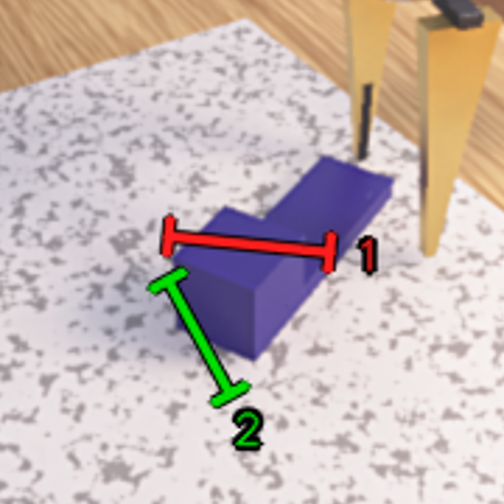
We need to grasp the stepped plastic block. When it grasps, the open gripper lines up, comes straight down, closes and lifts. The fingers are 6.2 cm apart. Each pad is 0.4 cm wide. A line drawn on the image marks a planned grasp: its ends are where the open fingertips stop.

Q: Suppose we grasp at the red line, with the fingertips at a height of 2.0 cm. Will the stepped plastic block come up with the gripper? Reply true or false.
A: false
